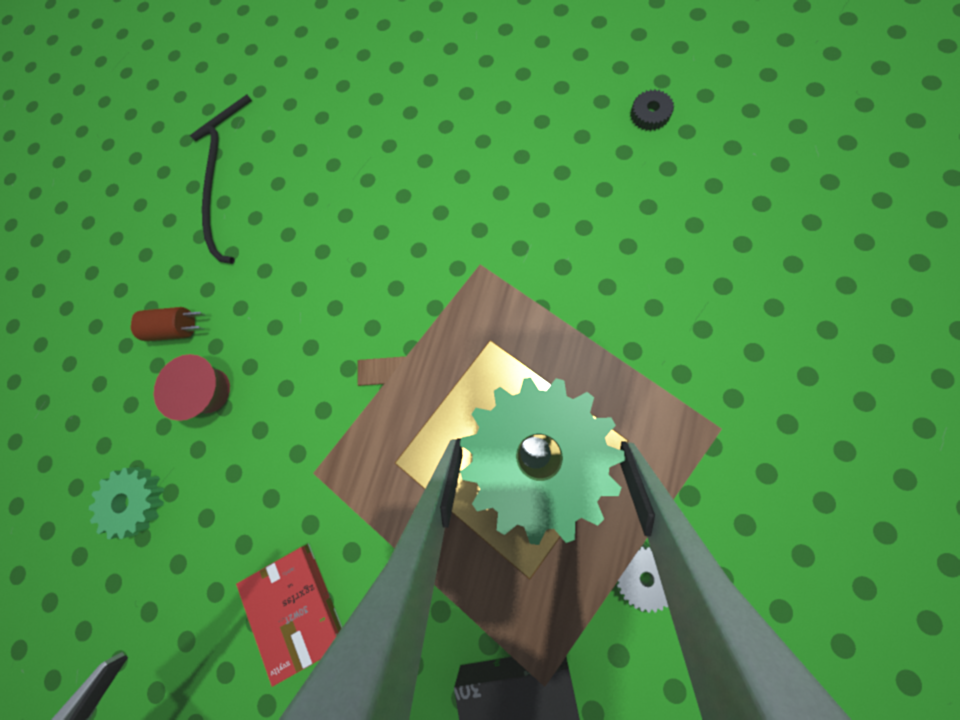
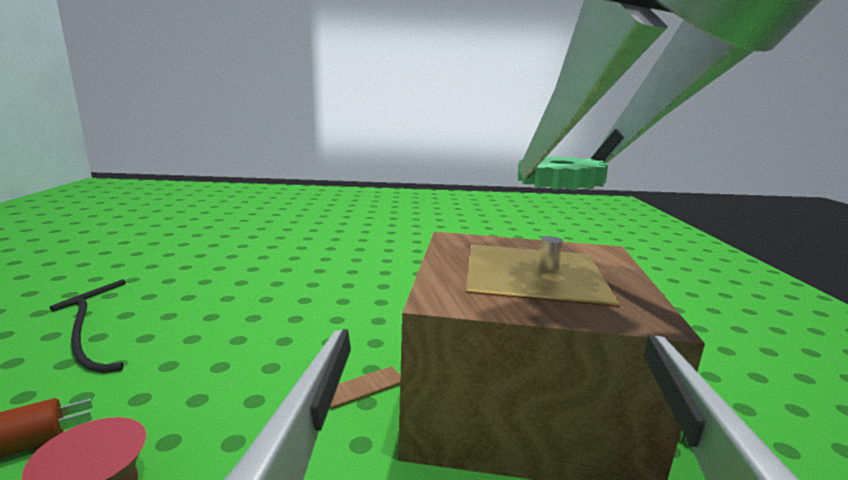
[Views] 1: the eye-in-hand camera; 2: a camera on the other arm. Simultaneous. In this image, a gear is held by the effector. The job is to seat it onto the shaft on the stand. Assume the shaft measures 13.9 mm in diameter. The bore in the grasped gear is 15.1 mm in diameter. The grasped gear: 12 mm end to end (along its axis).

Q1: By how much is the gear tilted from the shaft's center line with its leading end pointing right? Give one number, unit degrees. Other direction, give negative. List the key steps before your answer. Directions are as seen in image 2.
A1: Leading end at (560, 180)
10 mm back along its center line: (561, 165)
If it were straight, that would be at (562, 165)
The difference has a component of 0.7 px left
At about 1.67 px/mm, that's 0.7 / 1.67 = 0.4 mm
Its tail end leans asin(0.4 / 10) = 2° that way, so its leading end points right
Answer: 2
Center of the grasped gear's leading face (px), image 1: (539, 456)
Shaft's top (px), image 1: (535, 452)
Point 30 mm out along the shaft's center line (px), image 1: (538, 455)
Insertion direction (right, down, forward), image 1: [0.10, 0.20, 0.97]
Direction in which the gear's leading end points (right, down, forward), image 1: [0.14, 0.22, 0.96]
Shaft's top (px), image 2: (552, 239)
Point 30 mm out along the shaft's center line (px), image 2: (558, 194)
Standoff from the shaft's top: 38.9 mm
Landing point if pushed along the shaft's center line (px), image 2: (552, 239)
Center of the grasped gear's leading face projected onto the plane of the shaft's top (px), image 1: (535, 452)
